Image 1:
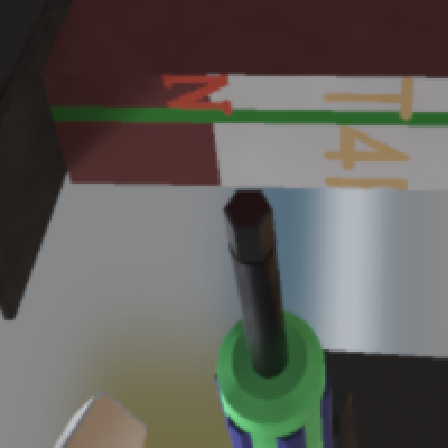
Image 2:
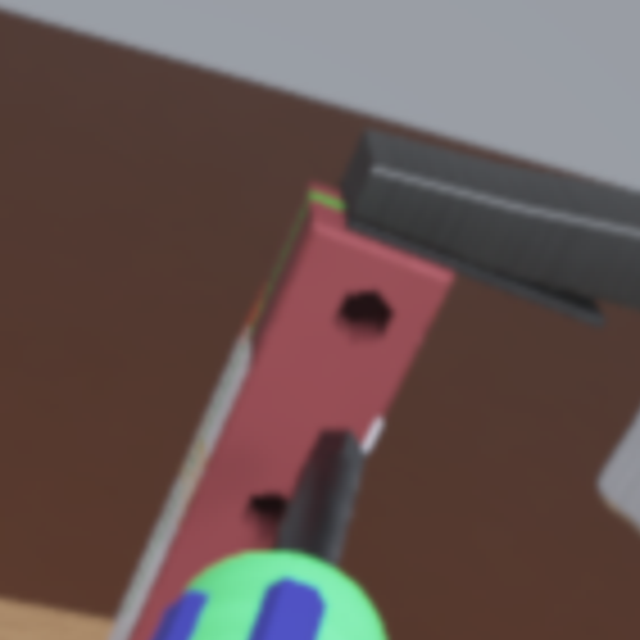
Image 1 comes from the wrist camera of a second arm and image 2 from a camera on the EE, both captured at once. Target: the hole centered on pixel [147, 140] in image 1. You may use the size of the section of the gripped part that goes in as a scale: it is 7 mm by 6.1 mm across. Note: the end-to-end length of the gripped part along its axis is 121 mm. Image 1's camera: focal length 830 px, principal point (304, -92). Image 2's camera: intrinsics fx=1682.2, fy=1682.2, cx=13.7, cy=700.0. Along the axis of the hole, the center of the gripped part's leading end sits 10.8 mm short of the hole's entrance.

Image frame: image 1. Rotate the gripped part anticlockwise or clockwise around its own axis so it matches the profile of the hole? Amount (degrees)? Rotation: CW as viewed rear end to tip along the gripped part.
1.6° anticlockwise
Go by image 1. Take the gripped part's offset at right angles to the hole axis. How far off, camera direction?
5.6 mm too close to the camera.
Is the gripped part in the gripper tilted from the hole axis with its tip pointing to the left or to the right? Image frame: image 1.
Left
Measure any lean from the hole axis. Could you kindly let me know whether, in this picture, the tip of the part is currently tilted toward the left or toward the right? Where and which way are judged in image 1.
The tip is tilted toward the left.
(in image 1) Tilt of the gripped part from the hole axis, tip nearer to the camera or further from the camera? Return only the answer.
Nearer
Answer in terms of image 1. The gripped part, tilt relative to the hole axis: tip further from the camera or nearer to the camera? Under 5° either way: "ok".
Nearer
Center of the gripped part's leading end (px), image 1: (247, 207)
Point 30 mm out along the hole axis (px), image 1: (172, 274)
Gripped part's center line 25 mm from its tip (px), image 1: (259, 287)
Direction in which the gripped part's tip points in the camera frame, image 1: [-0.03, -0.75, -0.66]
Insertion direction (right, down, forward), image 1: [-0.03, -0.84, -0.54]
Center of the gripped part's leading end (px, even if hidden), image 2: (337, 452)
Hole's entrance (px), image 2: (363, 317)
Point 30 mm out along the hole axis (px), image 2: (377, 408)
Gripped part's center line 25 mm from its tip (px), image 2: (313, 528)
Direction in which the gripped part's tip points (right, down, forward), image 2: [0.27, -0.45, 0.85]
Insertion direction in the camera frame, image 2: [0.13, -0.51, 0.85]
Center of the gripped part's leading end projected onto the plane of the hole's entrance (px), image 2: (334, 418)
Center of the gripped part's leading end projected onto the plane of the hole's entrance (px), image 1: (241, 154)
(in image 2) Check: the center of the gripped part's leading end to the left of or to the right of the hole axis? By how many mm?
4.9 mm left
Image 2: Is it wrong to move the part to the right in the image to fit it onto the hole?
No
